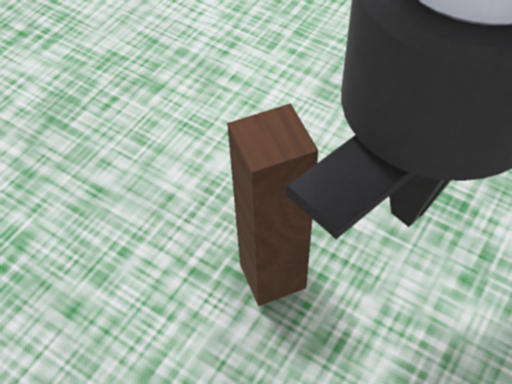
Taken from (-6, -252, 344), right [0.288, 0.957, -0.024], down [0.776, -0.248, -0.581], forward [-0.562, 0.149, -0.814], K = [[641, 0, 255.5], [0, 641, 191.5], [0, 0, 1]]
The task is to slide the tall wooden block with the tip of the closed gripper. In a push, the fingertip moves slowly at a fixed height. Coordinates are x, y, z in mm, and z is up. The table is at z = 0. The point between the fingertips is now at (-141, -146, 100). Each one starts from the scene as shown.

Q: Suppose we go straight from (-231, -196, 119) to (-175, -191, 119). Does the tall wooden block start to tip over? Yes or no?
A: Yes

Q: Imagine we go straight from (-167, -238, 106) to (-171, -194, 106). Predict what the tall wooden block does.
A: It starts to tip over.
